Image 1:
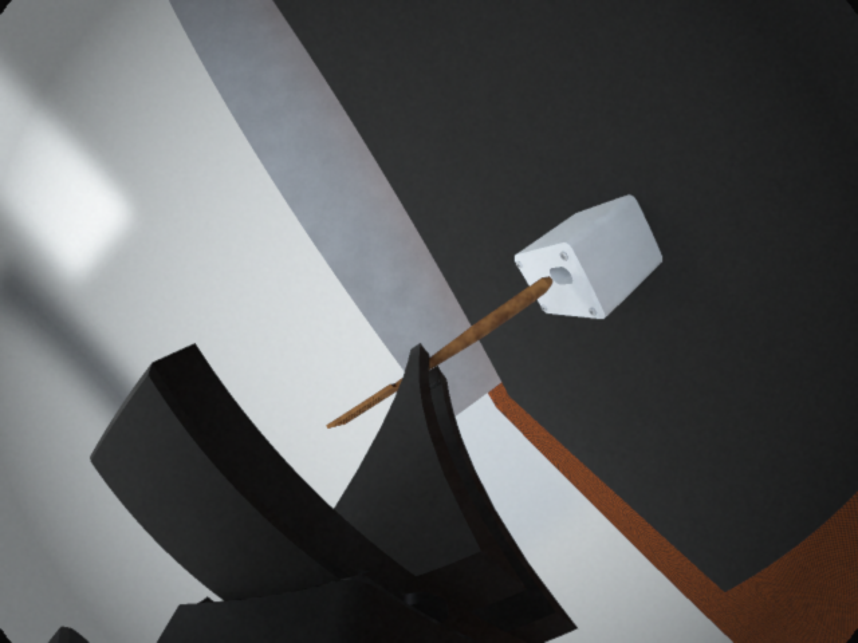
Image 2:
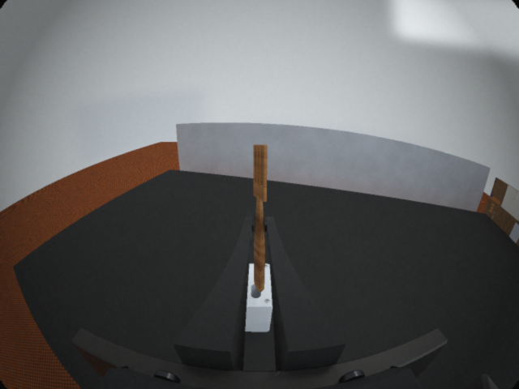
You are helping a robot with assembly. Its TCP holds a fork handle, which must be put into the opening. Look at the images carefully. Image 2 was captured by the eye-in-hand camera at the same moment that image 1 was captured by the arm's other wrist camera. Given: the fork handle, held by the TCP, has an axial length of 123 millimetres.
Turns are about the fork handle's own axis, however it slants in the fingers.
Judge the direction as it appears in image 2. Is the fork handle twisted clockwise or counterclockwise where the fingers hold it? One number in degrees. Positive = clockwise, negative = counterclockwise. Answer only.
-24

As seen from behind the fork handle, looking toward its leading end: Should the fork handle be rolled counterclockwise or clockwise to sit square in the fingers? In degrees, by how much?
clockwise, 24 deg

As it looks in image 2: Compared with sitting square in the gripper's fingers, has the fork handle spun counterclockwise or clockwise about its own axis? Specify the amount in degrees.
counterclockwise, 24 deg
